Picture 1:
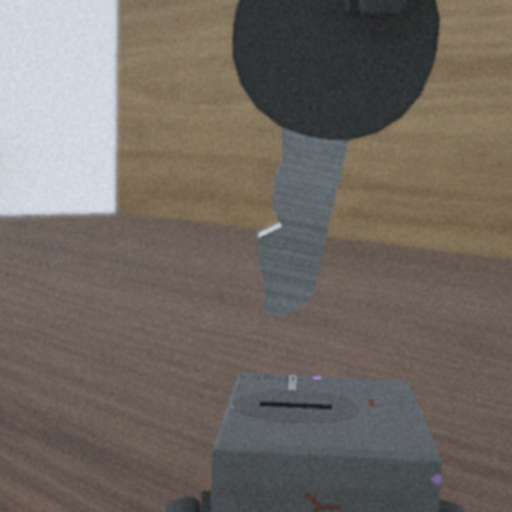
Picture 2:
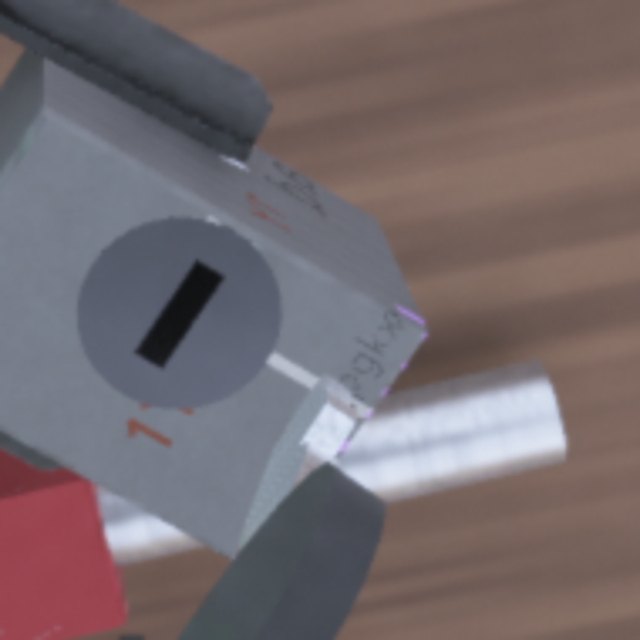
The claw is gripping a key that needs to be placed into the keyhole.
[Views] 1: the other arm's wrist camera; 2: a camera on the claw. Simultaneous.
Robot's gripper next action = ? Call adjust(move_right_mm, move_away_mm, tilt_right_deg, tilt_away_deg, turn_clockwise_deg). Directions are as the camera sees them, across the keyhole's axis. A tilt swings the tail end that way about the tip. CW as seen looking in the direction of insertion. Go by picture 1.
adjust(2.7, -8.5, -10, 12, -1)
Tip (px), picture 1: [274, 311]
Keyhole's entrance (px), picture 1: [296, 405]
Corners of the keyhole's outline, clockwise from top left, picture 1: [260, 401], [332, 404], [332, 410], [259, 406]
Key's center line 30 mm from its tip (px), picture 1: [333, 43]
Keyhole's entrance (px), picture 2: [179, 314]
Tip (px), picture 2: [328, 395]
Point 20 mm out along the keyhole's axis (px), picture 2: [201, 444]
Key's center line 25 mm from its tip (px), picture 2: [257, 599]
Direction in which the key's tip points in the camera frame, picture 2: [0.25, -0.32, 0.91]
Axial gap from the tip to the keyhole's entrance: 8.5 mm
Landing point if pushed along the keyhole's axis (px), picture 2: [311, 343]
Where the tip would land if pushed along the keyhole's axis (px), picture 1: [272, 385]
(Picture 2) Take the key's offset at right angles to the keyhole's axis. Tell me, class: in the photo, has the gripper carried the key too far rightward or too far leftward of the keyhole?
It has carried it too far rightward.
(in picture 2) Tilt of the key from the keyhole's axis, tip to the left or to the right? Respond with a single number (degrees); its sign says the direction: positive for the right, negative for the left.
15.5
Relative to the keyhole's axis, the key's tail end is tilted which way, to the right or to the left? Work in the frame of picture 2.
Left
